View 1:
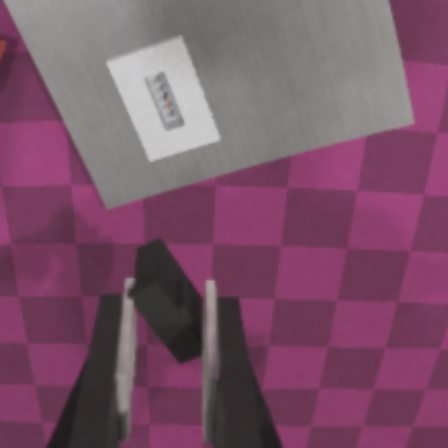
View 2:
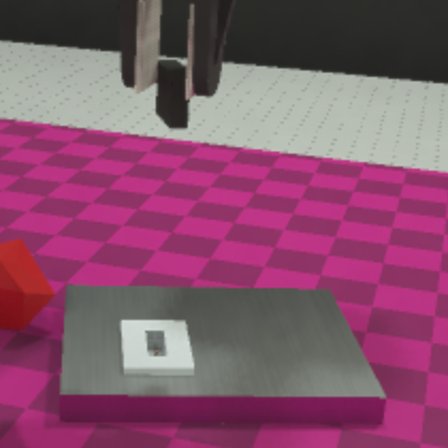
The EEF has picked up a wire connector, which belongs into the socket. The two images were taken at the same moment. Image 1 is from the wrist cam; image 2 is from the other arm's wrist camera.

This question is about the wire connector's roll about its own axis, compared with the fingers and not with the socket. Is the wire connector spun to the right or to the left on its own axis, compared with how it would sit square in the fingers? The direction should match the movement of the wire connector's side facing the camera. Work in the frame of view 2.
right
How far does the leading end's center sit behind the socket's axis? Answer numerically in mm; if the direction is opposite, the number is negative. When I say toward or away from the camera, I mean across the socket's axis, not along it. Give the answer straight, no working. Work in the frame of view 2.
-4.6
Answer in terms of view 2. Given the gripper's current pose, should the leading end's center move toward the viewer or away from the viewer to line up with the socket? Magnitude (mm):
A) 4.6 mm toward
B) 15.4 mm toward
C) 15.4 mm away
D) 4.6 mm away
D
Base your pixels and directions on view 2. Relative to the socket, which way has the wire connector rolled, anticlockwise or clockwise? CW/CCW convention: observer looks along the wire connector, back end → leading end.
anticlockwise
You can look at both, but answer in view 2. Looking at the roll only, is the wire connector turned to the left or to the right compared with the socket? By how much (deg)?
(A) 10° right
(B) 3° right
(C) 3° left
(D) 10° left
A
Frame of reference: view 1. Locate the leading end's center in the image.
(170, 273)
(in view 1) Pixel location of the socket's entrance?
(164, 101)
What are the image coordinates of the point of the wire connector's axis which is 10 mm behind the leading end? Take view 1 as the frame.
(169, 309)
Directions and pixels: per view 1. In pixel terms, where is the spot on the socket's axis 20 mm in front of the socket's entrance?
(163, 136)
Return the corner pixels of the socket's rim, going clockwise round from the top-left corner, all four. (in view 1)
(143, 77), (164, 71), (185, 125), (165, 131)
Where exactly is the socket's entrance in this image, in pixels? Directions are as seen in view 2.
(156, 342)
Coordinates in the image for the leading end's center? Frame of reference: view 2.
(171, 121)
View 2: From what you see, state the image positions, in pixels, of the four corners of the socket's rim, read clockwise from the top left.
(145, 330), (163, 330), (167, 356), (148, 355)
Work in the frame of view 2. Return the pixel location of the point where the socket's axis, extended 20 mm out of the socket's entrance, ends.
(159, 278)
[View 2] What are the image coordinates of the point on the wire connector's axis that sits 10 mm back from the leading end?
(173, 82)
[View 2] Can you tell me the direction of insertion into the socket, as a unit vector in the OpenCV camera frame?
[-0.04, 0.93, 0.37]
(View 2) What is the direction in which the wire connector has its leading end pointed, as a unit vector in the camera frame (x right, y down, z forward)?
[-0.04, 0.93, 0.37]
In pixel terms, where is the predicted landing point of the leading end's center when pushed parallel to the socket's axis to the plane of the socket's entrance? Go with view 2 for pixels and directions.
(160, 350)
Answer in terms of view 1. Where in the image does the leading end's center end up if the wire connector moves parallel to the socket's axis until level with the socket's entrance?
(174, 116)
